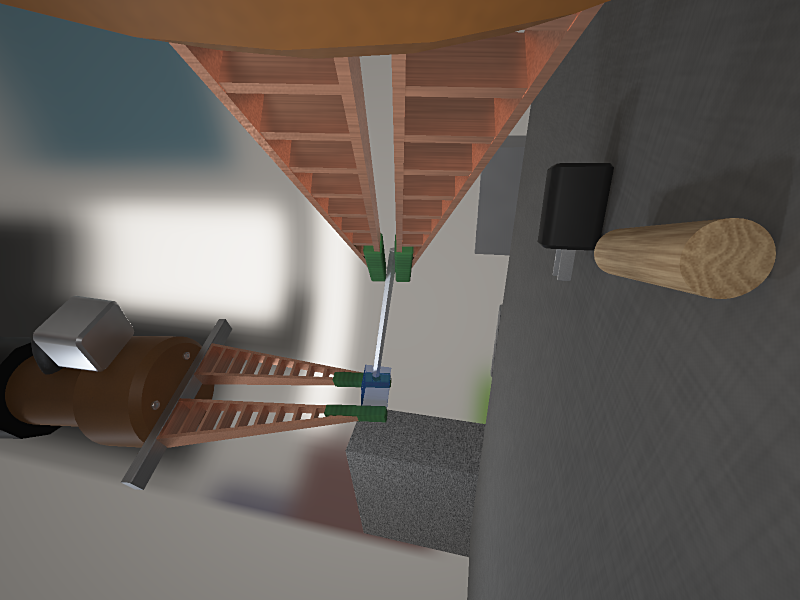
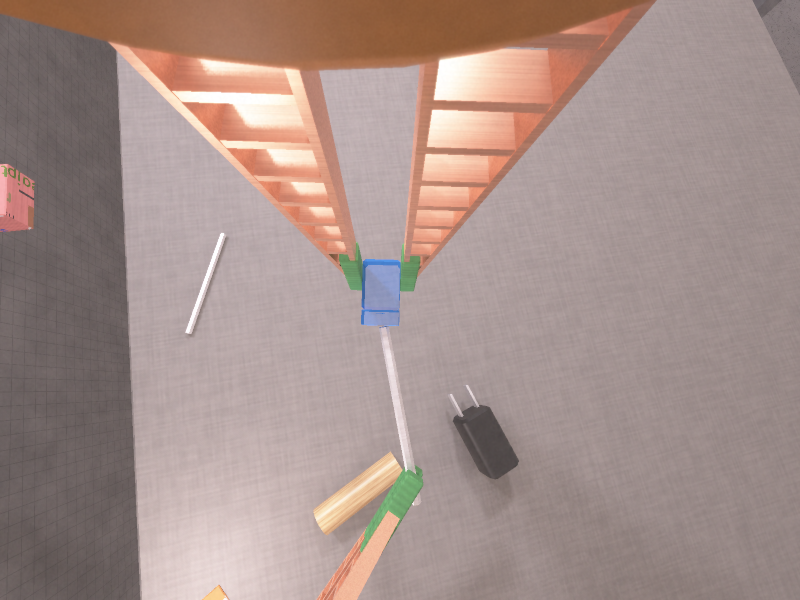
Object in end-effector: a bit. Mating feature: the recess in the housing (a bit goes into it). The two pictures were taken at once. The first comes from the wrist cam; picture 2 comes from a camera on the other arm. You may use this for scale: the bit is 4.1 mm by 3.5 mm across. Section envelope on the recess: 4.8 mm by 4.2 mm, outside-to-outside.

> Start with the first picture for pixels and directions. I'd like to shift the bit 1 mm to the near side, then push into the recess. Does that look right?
No. Swing the bit's back end 4° left and 12° to the near side, pivoting on its tip. Turn it 4° clockwise, as seen from its back end. Then make that move, and push it straight in.
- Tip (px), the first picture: (375,375)
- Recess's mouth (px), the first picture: (376,377)
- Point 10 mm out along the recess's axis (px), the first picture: (376,367)
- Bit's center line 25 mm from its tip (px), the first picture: (381,339)
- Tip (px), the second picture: (383,326)
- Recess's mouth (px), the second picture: (380,325)
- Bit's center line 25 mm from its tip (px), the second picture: (394,386)
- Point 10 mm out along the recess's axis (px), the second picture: (380,349)
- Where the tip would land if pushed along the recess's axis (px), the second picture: (383,325)
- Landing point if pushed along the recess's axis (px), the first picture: (375,375)
